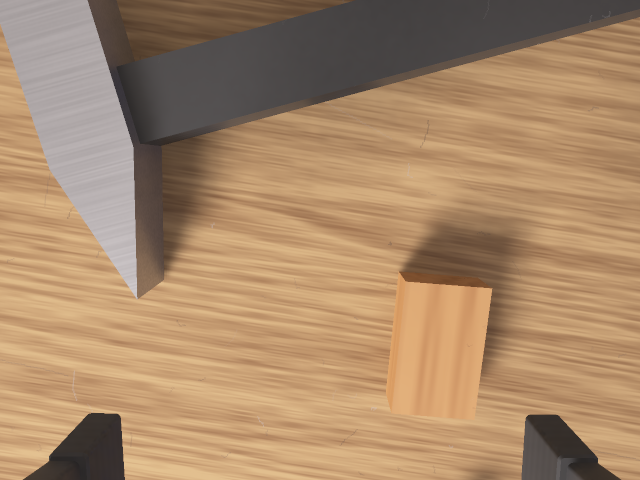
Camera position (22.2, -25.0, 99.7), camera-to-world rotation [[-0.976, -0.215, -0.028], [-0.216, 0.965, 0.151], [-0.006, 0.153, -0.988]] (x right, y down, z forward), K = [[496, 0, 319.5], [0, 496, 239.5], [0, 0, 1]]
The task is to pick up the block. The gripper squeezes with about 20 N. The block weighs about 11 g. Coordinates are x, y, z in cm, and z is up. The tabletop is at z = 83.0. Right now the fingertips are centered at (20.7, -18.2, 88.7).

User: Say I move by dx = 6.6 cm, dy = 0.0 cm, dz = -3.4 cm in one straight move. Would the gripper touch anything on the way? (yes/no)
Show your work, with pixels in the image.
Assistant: Path of the gripper's tip: (322, 455) to (110, 347)
Height above the table: 5.7 cm to 2.3 cm
Nothing is in the way.
Answer: no
